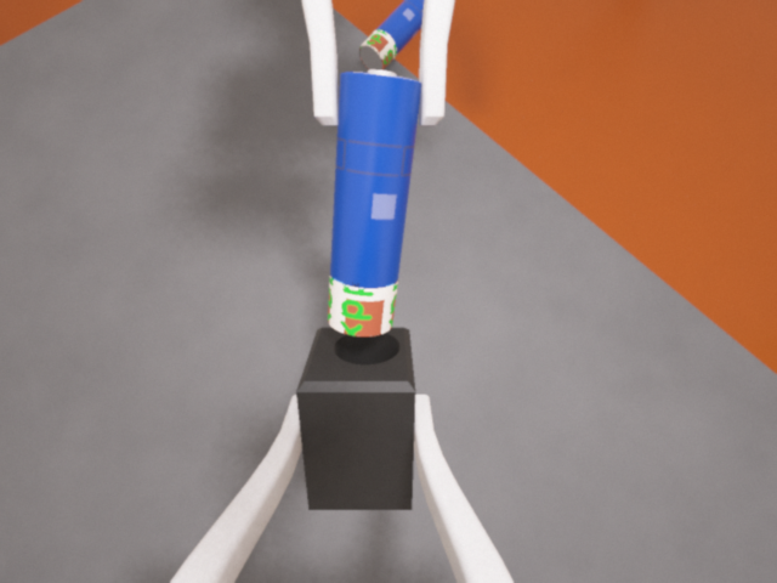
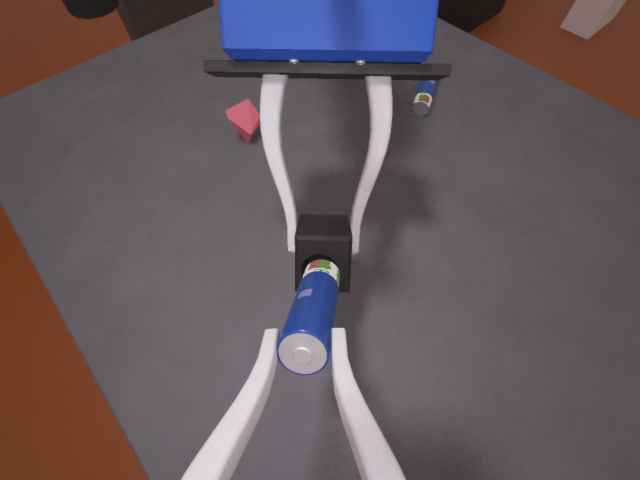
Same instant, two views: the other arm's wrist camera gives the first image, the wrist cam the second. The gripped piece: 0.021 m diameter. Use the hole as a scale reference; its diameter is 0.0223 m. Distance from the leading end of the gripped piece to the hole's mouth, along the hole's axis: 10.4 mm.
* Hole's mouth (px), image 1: (367, 346)
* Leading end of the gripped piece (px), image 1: (360, 321)
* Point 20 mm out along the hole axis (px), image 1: (365, 291)
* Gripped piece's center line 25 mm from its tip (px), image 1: (366, 246)
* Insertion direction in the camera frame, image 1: [0.00, 0.92, 0.39]
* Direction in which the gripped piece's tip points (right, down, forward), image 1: [-0.10, 0.91, 0.39]
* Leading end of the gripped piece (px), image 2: (322, 275)
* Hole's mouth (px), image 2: (319, 270)
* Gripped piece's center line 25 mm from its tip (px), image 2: (316, 296)
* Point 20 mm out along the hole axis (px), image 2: (318, 286)
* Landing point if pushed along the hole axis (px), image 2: (322, 268)
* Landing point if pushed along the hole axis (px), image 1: (361, 349)
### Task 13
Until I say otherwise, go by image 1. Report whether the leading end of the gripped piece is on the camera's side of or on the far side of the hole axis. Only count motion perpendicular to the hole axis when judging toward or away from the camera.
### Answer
Camera's side
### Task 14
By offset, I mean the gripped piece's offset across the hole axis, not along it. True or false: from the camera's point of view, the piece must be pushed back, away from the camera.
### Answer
True
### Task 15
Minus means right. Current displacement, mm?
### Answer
2 mm
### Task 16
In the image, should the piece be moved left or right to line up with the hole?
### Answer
Right
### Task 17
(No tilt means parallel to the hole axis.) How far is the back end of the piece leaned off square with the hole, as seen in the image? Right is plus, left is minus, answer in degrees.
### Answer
6°
